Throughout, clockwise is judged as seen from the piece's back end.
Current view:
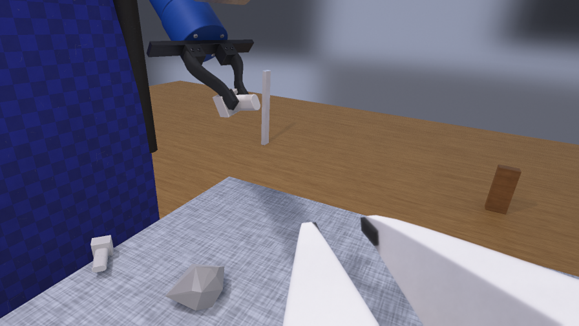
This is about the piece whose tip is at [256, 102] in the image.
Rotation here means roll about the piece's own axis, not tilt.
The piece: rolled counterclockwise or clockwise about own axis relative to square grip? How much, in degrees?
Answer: clockwise, 15°
